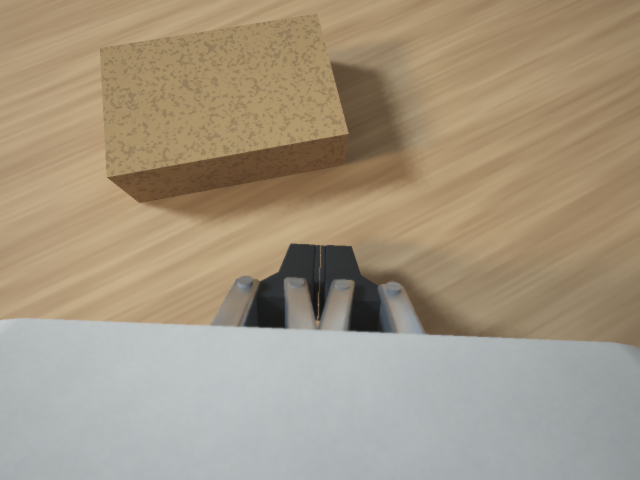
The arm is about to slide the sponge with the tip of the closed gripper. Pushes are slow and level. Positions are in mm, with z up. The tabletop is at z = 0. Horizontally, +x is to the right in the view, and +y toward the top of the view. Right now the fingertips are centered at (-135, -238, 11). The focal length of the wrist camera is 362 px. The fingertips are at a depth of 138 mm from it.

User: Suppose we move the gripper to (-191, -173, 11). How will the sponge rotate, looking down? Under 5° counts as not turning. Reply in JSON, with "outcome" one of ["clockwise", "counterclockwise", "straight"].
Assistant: {"outcome": "clockwise"}

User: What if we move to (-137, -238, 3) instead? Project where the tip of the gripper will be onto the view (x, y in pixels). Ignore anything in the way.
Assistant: (315, 269)
